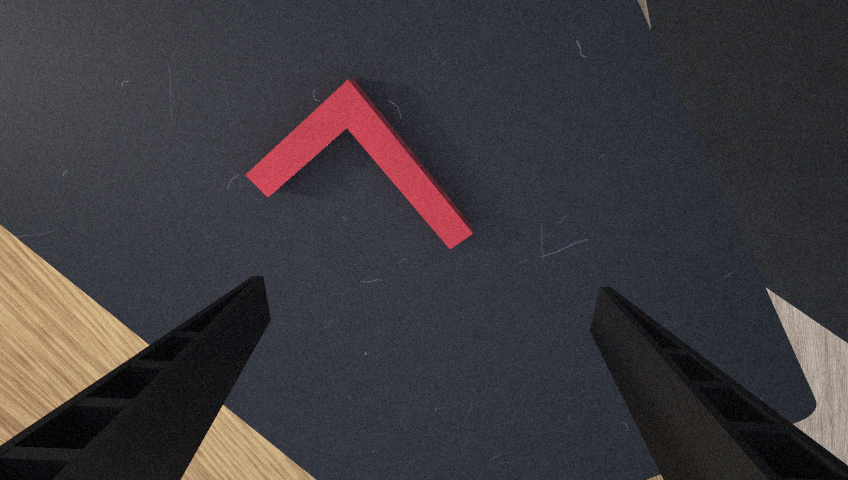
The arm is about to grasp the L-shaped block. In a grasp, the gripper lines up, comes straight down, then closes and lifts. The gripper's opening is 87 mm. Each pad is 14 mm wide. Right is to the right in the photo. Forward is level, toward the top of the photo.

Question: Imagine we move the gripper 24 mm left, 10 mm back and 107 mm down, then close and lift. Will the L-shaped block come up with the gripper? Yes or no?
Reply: Yes
